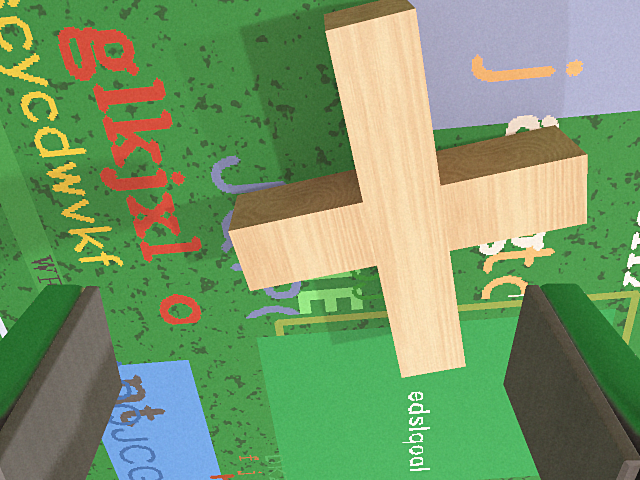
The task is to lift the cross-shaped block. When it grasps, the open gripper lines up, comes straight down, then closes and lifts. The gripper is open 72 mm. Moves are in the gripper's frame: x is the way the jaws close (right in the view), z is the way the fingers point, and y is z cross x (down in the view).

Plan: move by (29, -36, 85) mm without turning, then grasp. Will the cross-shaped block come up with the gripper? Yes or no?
Yes
